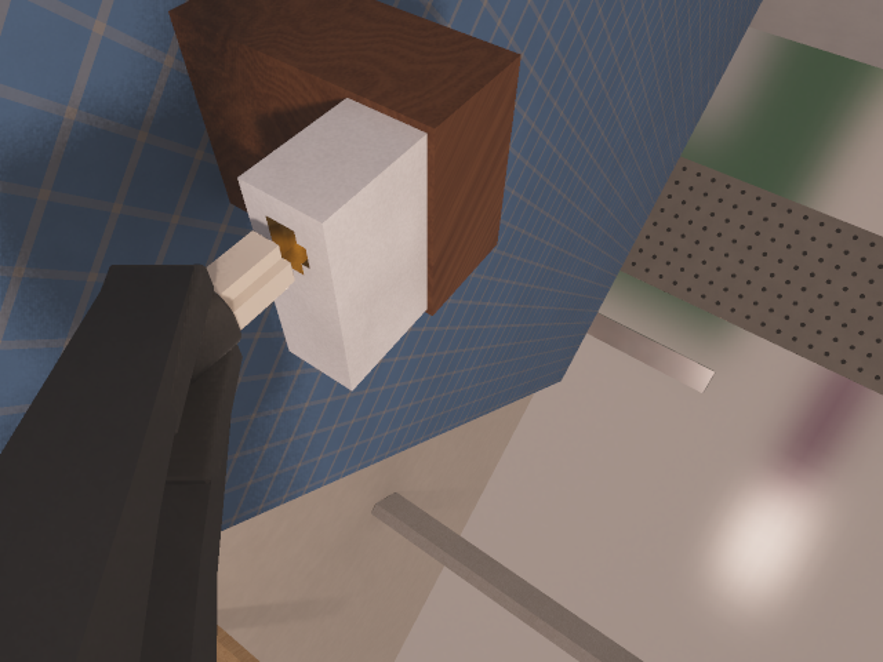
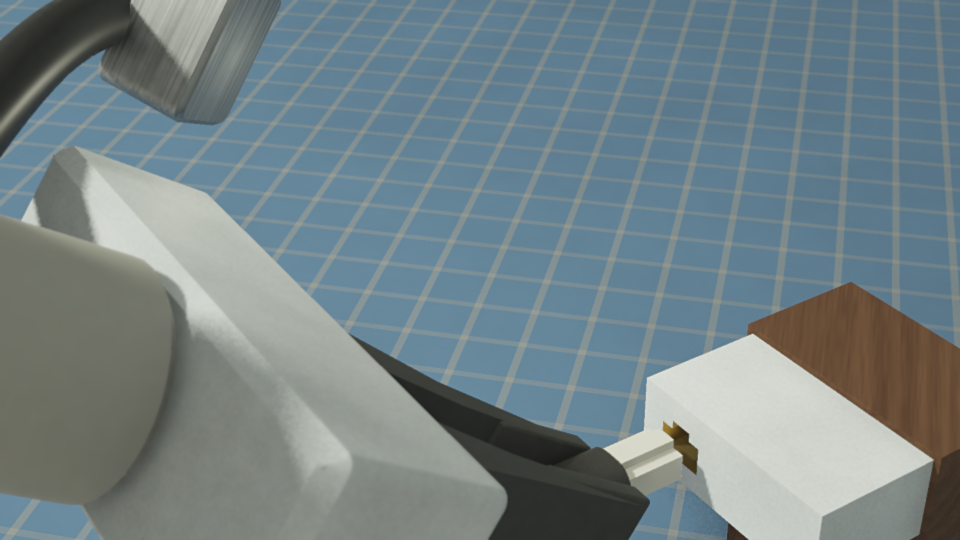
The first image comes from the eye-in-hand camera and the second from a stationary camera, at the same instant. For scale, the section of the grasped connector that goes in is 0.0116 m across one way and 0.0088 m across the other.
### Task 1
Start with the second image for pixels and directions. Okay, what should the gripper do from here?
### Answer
It's lined up and straight, so push it straight in.
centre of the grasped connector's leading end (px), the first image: (272, 258)
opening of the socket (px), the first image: (285, 246)
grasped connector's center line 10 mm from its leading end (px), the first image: (234, 290)
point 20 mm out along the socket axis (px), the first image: (208, 311)
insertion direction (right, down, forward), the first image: [0.57, -0.65, 0.50]
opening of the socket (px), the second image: (679, 447)
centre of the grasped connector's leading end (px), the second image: (666, 453)
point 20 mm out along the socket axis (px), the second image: (607, 480)
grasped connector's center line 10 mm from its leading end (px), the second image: (630, 469)
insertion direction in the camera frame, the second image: [0.84, -0.30, 0.45]
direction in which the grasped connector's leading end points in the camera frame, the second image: [0.84, -0.30, 0.45]
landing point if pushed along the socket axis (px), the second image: (679, 446)
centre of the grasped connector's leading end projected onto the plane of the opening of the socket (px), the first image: (286, 246)
